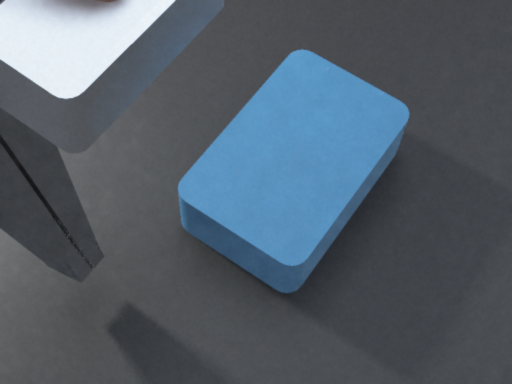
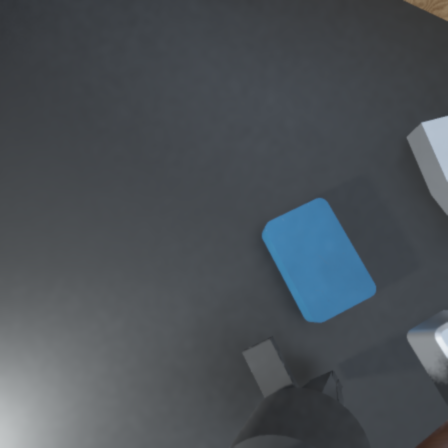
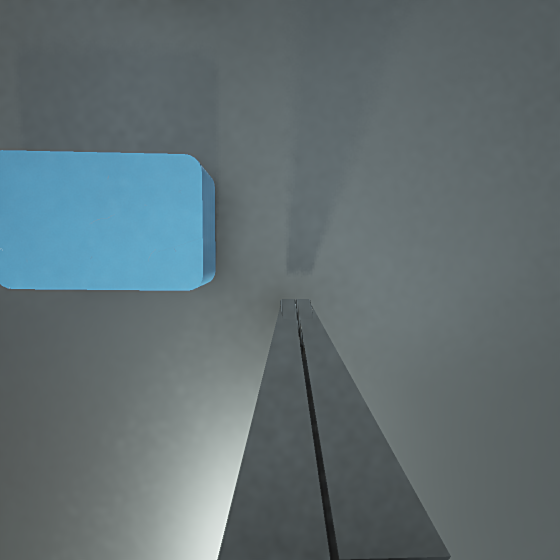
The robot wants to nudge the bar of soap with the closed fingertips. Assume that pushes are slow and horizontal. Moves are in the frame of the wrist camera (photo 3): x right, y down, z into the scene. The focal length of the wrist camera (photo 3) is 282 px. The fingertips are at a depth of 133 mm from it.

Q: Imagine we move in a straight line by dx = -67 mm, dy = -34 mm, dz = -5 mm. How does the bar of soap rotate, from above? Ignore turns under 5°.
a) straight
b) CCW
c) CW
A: a
